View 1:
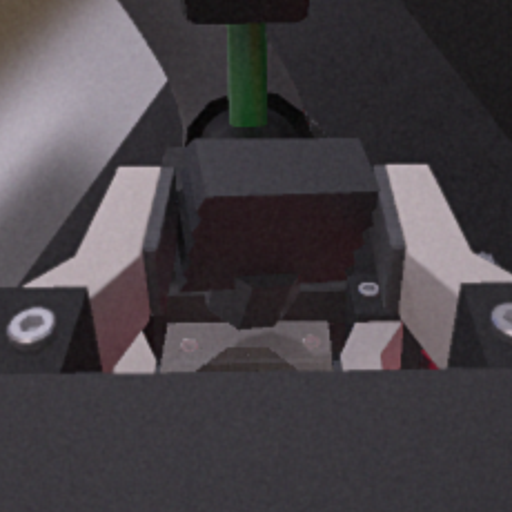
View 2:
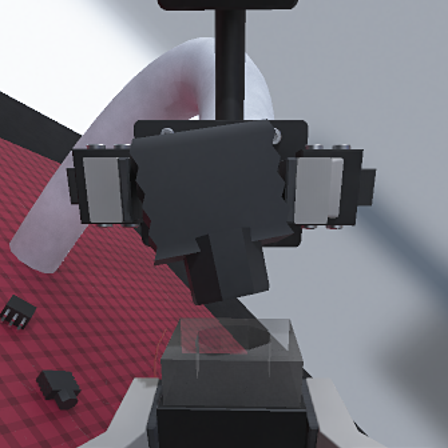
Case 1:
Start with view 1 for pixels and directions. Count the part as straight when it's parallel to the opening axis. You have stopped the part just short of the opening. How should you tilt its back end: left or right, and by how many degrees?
Left, 12°

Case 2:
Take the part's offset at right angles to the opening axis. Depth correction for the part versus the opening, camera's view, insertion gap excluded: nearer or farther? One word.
nearer

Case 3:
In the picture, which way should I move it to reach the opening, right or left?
left

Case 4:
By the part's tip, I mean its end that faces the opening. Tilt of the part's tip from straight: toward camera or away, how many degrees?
Away, 13°

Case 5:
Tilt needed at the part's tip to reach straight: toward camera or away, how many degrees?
Toward, 13°

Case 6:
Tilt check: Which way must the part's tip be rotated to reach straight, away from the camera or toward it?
The tip must be rotated 13° toward the camera.
